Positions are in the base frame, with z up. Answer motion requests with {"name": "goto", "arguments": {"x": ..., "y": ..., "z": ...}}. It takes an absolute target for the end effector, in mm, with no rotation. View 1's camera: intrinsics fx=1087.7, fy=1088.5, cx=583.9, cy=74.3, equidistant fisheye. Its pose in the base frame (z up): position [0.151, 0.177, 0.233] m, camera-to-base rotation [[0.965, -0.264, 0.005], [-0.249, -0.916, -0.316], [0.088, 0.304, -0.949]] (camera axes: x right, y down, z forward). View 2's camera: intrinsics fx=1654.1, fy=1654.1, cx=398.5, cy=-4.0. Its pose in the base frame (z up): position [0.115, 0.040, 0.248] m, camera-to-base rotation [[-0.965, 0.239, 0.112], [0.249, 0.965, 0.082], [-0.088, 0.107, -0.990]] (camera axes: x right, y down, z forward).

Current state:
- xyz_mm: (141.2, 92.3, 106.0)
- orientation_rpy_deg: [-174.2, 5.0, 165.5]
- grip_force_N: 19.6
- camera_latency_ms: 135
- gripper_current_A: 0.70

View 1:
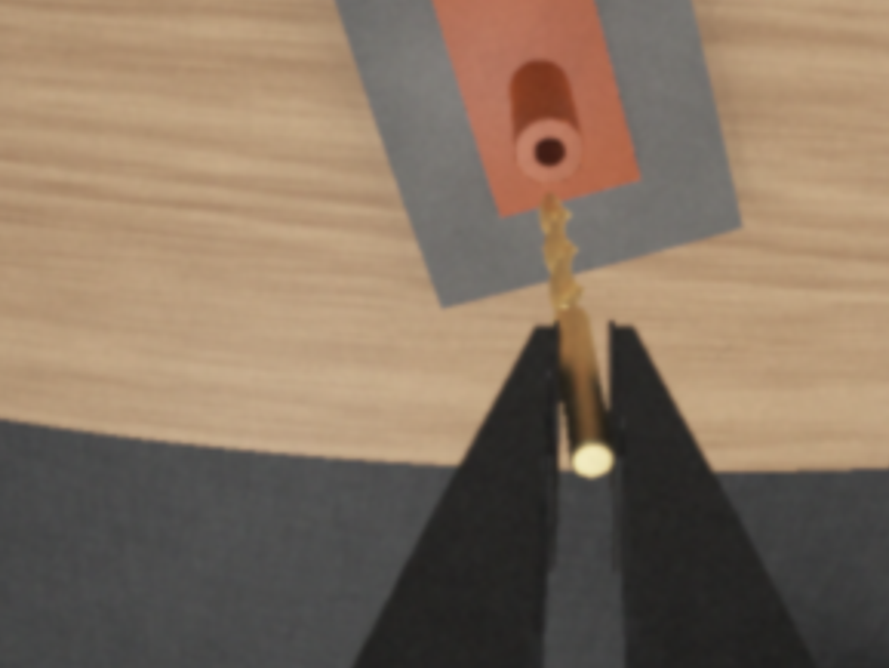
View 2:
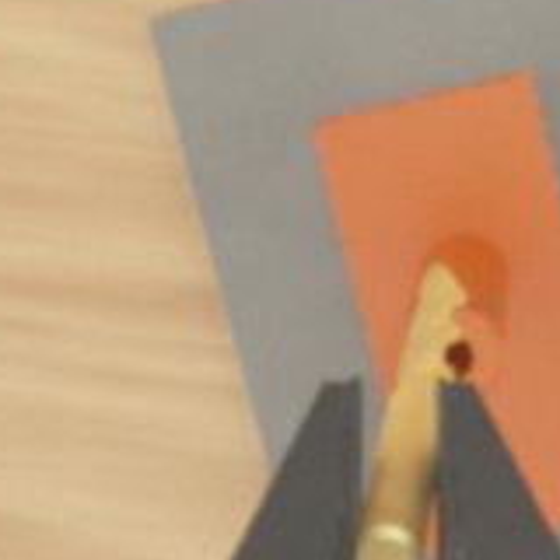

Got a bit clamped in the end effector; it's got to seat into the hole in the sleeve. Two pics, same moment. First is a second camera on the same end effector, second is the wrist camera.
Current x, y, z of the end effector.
(141.2, 92.3, 106.0)

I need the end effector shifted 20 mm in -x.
{"name": "goto", "arguments": {"x": 121.2, "y": 92.3, "z": 106.0}}
